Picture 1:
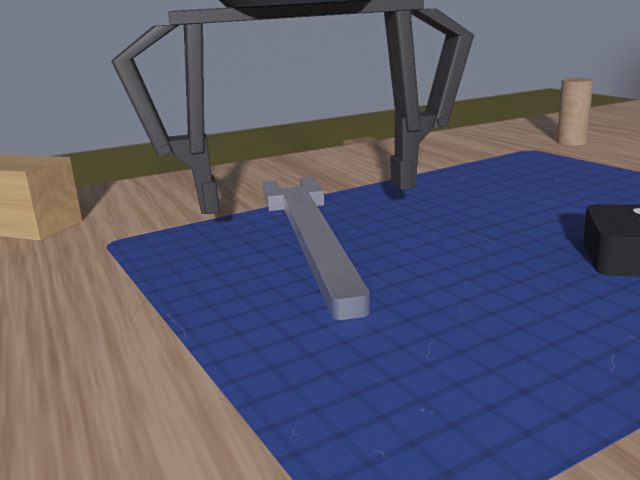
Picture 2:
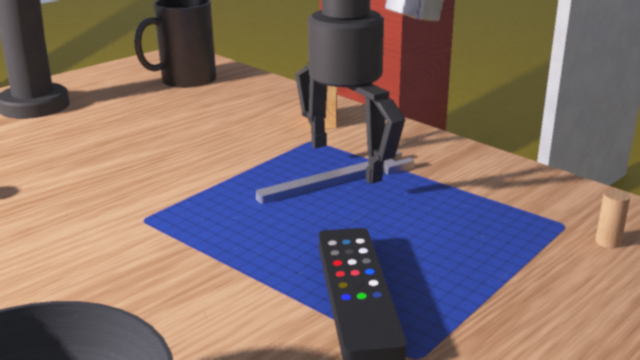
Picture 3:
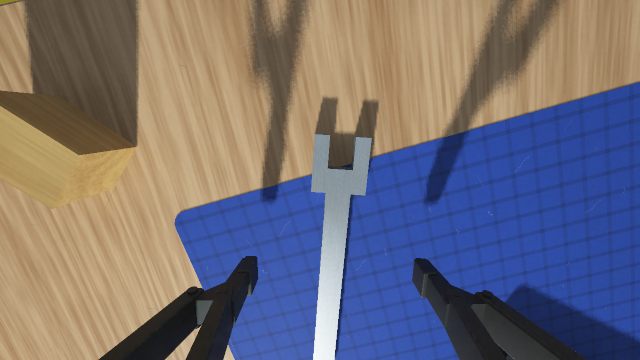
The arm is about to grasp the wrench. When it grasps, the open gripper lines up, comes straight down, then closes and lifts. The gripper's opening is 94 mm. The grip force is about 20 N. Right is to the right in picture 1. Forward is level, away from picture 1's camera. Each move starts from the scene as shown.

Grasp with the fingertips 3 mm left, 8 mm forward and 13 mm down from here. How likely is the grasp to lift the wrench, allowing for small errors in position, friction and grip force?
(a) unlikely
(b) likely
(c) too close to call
c

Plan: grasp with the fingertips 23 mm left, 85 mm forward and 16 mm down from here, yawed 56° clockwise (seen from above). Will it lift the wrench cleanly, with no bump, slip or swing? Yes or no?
No

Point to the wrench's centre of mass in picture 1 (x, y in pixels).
(309, 226)

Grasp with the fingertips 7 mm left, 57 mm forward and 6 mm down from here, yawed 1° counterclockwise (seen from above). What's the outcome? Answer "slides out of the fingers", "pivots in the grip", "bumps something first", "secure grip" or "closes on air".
closes on air

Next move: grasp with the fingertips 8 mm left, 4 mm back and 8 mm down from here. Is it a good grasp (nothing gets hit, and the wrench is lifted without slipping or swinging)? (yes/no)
no

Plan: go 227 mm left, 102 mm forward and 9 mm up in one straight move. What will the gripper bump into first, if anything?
The block
